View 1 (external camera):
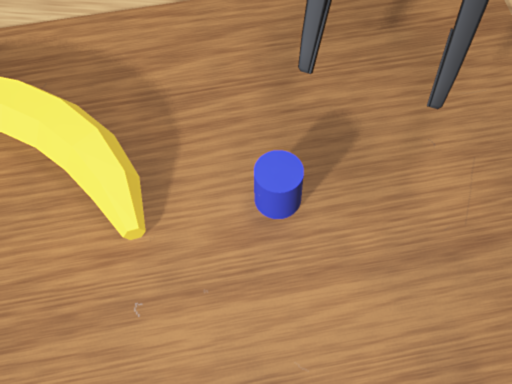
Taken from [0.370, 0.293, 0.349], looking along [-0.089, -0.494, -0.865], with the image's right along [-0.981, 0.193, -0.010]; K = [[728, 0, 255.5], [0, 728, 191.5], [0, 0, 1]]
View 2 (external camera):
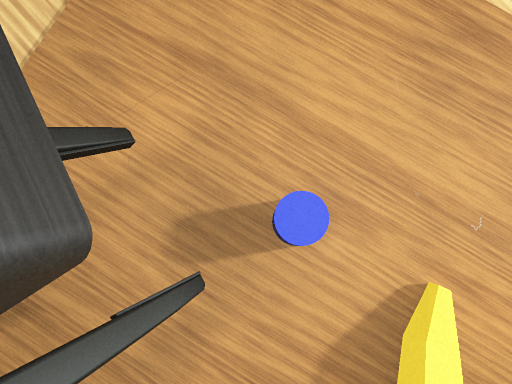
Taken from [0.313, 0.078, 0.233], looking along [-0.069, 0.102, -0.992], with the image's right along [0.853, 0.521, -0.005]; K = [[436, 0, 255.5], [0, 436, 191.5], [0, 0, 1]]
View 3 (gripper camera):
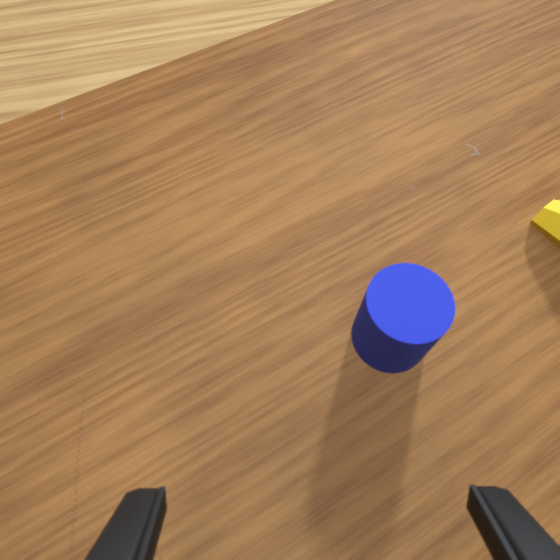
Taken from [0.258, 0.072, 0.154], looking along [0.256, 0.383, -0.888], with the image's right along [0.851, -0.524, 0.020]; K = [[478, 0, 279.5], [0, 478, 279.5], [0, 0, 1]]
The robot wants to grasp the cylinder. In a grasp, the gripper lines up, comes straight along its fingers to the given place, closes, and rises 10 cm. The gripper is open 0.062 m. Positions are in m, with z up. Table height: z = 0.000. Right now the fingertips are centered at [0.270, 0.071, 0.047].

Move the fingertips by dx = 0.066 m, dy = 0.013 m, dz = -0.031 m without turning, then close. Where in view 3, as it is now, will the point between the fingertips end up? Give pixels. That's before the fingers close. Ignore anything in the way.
[461, 339]

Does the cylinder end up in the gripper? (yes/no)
no

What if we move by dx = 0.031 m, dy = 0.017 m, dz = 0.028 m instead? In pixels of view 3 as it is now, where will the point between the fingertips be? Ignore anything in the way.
[420, 302]

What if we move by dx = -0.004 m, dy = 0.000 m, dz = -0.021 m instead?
[296, 510]

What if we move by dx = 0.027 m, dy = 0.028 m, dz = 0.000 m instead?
[344, 325]
